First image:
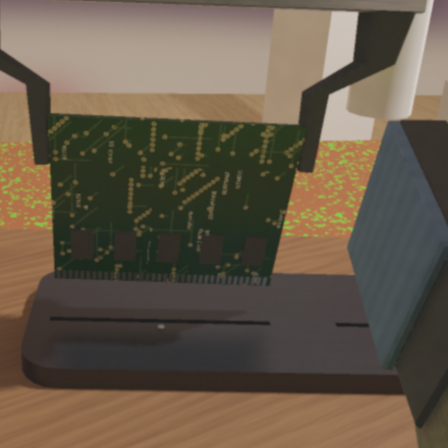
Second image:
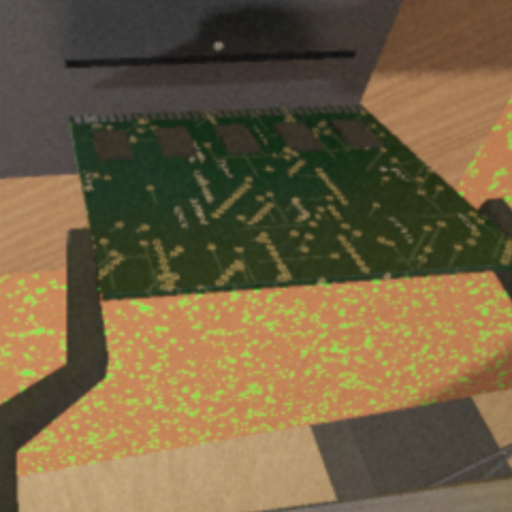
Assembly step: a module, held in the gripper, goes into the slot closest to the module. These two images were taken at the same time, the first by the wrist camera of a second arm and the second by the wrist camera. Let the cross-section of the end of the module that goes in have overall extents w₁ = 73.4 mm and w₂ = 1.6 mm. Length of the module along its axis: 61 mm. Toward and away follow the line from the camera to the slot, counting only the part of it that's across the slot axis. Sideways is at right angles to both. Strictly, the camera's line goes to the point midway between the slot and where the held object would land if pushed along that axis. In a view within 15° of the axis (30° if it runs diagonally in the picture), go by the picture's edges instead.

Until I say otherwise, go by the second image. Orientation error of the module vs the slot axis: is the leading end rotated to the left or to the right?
left
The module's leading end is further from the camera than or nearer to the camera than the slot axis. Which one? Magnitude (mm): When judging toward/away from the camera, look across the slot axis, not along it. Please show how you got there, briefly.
The second image: leading end at (219, 112), slot at (215, 59)
The first image: leading end at (162, 281), slot at (160, 320)
Let g be the gap along the axis, d the offset away from the second image's camera, and s the offset to the right in the second image
s ≈ -4.2 mm
In the second image it looks 12.3 mm out along the axis: 0.65 g + 0.76 d + 0.01 s = 12.3
In the first image it looks 13.5 mm out along the axis: 0.86 g + 0.44 d - 0.27 s = 13.5
Solving: g = 10.8 mm, d = 7.0 mm
Final answer: further, 7.0 mm
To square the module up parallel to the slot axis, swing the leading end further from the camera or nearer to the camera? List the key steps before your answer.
If it were straight, the module would be seen about 45° from end-on
It's seen about 32° from end-on
Its back end leans 45 - 32 = 13° nearer to the camera, so its leading end points further from the camera
Final answer: nearer
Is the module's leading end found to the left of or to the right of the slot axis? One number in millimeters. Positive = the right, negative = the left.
-4.2
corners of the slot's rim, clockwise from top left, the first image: (52, 316), (267, 321), (268, 325), (51, 320)
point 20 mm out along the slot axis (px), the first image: (163, 267)
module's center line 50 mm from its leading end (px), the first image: (174, 154)
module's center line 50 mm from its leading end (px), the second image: (300, 238)
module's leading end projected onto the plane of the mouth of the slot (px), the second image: (207, 84)
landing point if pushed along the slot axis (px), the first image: (161, 308)
